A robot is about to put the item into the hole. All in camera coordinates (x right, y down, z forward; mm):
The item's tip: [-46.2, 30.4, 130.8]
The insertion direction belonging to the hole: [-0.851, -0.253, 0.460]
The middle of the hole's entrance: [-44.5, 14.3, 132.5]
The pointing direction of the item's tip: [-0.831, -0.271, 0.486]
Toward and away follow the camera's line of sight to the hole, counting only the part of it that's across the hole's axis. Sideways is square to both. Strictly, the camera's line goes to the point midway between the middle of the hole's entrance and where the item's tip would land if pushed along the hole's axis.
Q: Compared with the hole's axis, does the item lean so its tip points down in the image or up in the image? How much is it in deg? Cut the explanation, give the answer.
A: 2° up

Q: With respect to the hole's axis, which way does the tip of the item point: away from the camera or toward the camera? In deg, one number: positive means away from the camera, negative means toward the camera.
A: +1

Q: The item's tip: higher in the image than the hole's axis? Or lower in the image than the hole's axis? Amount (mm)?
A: 15.1 mm lower
